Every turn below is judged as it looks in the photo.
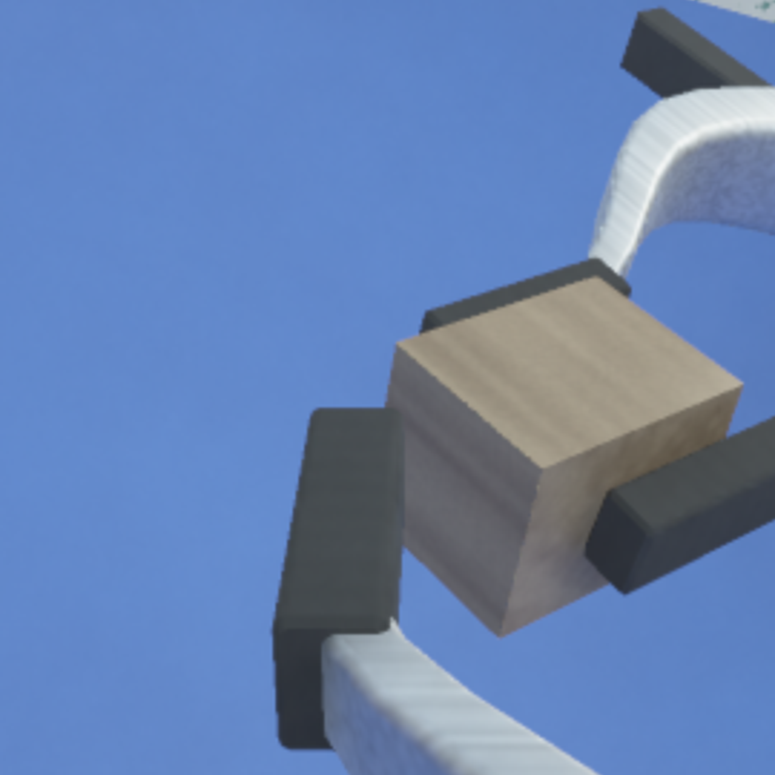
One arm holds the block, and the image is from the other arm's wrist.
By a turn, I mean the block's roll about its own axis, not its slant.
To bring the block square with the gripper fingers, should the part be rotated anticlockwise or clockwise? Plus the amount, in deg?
clockwise, 5.5°

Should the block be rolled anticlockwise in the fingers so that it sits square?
no
